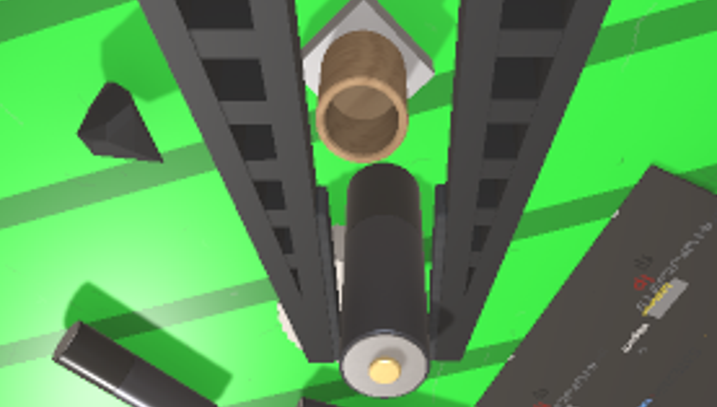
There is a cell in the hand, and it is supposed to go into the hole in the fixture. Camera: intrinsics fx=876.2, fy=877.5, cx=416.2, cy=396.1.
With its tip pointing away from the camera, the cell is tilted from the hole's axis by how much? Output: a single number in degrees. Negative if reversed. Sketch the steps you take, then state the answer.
Tip at (383, 194)
50 mm back along its center line: (384, 367)
If it were straight, that would be at (384, 367)
The difference has a component of 0.0 px nearer to the camera
At about 4.79 px/mm, that's 0.0 / 4.79 = 0.0 mm
Its back end leans asin(0.0 / 50) = 0° that way
Answer: 0

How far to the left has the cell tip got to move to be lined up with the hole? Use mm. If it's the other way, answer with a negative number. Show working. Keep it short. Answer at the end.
Tip at (383, 194), hole at (362, 122)
Gap along the axis ≈ 22.4 mm
Pushed straight in, it lands at (383, 137)
Its miss has a component of 21.2 px to the right
Scale that way ≈ 4.73 px/mm
Offset = 21.2 / 4.73 = 4.5 mm
Answer: 4.5

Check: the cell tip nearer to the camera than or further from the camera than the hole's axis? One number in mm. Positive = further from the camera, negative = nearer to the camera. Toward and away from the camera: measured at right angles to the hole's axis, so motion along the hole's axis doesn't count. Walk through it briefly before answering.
Tip at (383, 194), hole at (362, 122)
Gap along the axis ≈ 22.4 mm
Pushed straight in, it lands at (383, 137)
Its miss has a component of 15.0 px further from the camera
Scale that way ≈ 4.38 px/mm
Offset = 15.0 / 4.38 = 3.4 mm
Answer: 3.4
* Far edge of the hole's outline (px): (362, 156)
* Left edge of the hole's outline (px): (324, 121)
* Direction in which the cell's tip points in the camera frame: [-0.03, -0.70, 0.71]
